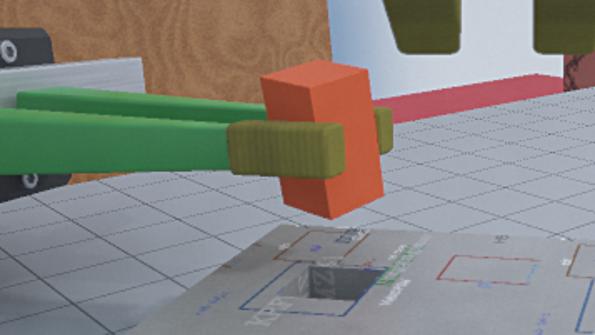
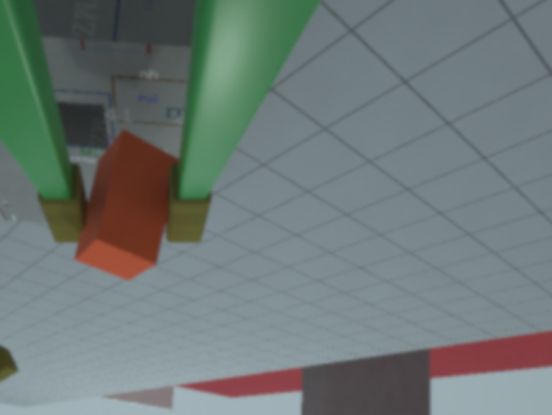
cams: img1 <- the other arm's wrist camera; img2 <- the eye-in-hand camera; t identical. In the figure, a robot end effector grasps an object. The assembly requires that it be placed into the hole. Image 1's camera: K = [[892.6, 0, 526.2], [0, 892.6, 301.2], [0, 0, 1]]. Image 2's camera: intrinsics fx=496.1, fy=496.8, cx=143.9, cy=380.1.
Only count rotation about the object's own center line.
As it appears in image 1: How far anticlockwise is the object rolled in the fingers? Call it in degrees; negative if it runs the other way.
-28
